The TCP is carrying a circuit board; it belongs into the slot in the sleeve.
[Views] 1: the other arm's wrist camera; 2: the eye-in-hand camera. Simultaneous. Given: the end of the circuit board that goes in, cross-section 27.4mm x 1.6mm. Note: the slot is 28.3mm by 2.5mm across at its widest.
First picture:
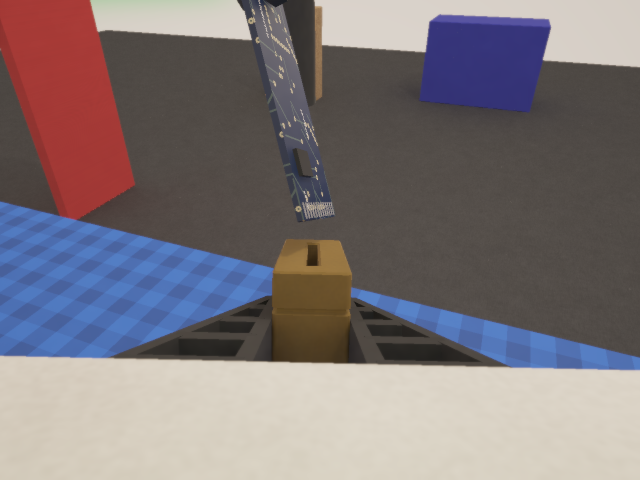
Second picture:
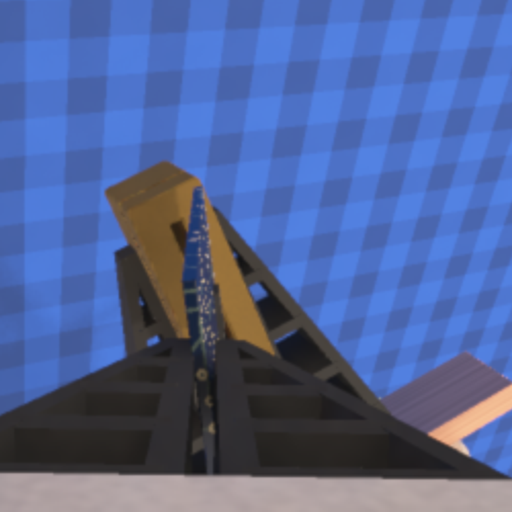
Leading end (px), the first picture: [318, 218]
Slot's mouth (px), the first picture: [312, 252]
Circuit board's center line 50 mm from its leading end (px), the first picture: [268, 17]
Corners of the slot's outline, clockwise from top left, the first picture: [308, 242], [317, 243], [318, 265], [306, 265]
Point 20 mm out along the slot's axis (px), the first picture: [314, 164]
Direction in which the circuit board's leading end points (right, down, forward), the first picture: [0.24, 0.97, 0.02]
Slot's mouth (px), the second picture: [205, 288]
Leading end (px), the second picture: [207, 260]
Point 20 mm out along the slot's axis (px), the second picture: [239, 319]
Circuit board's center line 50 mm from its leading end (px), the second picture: [205, 354]
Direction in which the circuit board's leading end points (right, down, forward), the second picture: [-0.03, -0.20, 0.98]
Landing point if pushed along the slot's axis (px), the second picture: [196, 251]
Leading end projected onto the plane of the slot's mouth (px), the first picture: [318, 247]

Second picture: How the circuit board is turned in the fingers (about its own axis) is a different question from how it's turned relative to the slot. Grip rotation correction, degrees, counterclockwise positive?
-8°

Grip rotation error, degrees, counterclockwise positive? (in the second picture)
+8°

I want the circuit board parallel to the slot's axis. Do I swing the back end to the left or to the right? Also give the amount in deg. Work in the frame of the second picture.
Right, 17 deg

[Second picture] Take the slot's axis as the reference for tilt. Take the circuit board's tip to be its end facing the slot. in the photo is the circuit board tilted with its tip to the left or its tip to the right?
right

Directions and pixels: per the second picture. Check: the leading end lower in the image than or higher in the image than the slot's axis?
Higher

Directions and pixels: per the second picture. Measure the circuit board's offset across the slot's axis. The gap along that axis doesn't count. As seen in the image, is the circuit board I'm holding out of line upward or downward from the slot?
upward

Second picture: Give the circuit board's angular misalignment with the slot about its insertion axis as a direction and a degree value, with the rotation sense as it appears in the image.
clockwise 16 deg

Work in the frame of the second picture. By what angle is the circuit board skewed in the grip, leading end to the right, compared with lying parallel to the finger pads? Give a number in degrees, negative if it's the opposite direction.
0

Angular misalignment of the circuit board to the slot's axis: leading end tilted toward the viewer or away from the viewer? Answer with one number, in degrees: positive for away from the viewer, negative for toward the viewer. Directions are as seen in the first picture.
-8

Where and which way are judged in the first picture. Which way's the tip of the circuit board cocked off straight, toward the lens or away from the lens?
Toward
